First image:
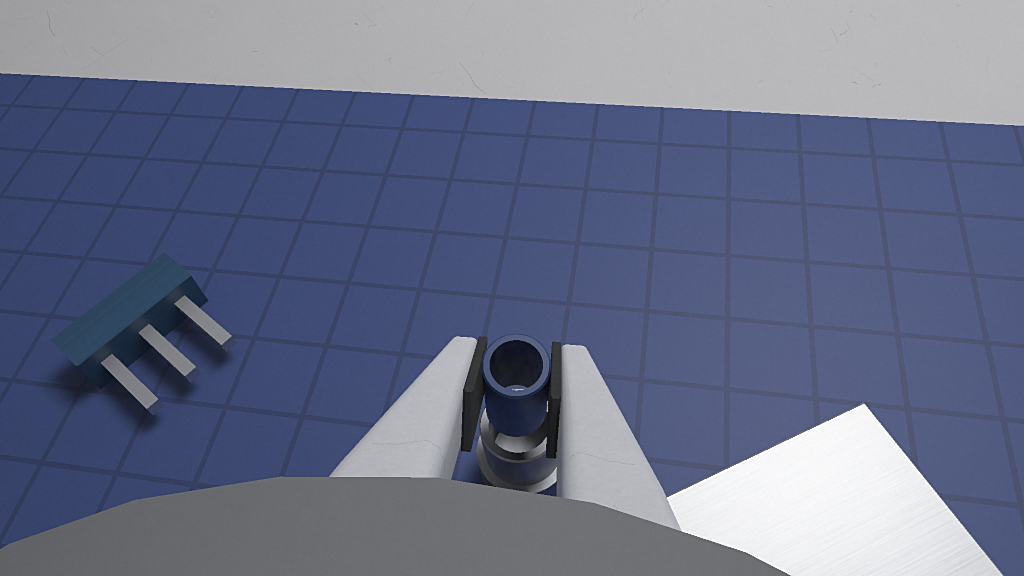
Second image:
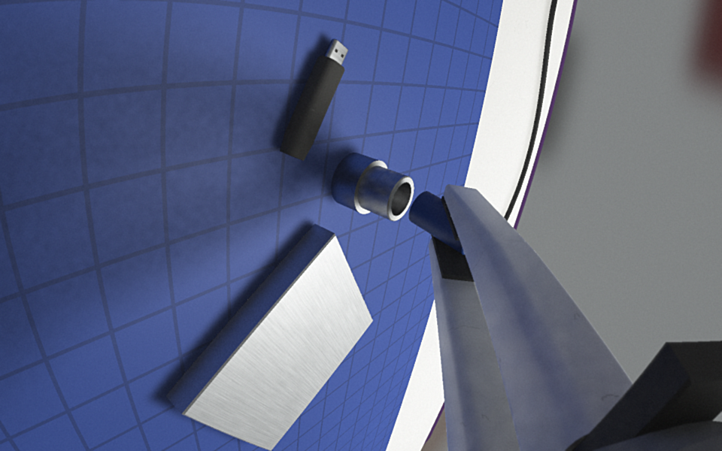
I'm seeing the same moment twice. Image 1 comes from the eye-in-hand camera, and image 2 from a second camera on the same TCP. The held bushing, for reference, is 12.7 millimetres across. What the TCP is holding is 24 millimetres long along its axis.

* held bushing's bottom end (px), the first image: (516, 407)
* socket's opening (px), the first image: (519, 423)
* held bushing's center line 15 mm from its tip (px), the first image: (516, 381)
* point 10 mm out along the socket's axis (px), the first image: (515, 402)
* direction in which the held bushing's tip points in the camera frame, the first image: [0.01, 0.46, 0.89]
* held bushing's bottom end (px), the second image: (420, 207)
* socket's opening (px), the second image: (401, 199)
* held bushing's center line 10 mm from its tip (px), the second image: (442, 219)
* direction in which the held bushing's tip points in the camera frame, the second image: [-0.69, -0.47, 0.55]
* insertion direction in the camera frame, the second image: [-0.78, -0.36, 0.51]
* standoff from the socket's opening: 8.3 mm
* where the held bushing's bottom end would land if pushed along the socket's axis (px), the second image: (401, 199)
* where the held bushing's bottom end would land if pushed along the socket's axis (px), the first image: (519, 424)
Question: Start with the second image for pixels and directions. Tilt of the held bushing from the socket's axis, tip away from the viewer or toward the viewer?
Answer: away
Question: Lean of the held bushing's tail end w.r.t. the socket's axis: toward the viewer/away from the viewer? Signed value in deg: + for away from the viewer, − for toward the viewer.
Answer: -5
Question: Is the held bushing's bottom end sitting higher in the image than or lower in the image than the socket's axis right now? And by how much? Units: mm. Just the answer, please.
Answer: lower, 0.1 mm
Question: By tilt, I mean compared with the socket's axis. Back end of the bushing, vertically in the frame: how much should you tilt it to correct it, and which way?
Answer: 8°, up
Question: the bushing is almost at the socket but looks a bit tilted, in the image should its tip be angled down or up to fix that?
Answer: its tip should be angled down.
